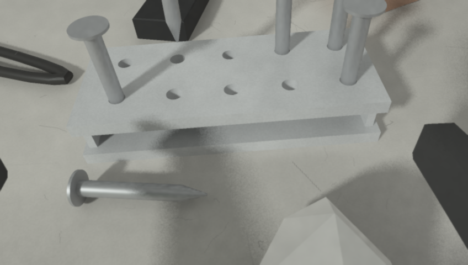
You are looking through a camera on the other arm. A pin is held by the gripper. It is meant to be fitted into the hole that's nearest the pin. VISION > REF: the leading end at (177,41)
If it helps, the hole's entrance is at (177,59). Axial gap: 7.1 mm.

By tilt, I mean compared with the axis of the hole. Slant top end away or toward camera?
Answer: toward
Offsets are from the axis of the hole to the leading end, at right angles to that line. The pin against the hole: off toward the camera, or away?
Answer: away
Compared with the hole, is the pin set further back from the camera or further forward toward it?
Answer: Further back
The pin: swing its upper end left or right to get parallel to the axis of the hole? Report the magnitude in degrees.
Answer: left, 1°
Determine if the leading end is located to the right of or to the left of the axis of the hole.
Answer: right
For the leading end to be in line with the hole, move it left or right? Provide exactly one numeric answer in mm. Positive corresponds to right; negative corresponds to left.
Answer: -1
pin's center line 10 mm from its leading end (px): (173,17)
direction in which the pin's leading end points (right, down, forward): [0.06, 0.75, 0.66]
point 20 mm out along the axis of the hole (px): (168,14)
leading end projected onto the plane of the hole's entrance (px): (180,56)
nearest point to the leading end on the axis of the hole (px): (174,44)
